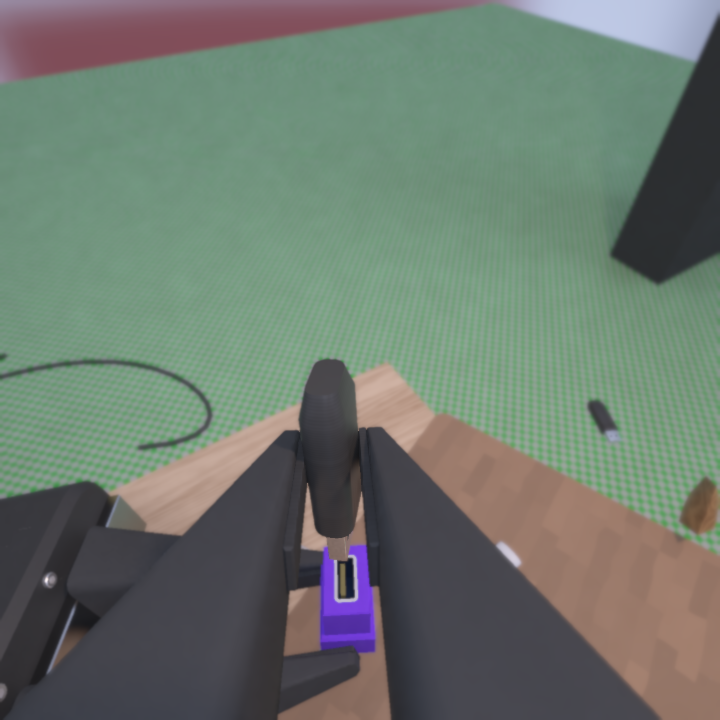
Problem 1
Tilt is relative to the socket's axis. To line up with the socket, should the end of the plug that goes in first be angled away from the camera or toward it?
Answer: away
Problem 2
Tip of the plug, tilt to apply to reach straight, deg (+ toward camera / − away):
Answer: -5°
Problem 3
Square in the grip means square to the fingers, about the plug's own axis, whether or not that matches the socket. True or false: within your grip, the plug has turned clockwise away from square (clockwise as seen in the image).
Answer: True
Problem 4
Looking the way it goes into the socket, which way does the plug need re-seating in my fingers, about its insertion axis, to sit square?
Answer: Counterclockwise
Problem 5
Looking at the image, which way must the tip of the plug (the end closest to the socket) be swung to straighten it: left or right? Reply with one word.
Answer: left
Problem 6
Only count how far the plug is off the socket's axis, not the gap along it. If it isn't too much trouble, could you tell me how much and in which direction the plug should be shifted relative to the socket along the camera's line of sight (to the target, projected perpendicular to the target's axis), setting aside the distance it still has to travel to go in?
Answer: 4.9 mm away from the camera
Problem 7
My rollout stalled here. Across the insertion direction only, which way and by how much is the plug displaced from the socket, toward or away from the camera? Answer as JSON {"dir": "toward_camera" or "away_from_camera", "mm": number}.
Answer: {"dir": "toward_camera", "mm": 4.9}
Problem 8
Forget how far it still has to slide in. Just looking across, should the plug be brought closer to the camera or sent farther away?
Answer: farther away
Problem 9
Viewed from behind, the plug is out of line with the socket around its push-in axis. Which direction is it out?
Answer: Clockwise
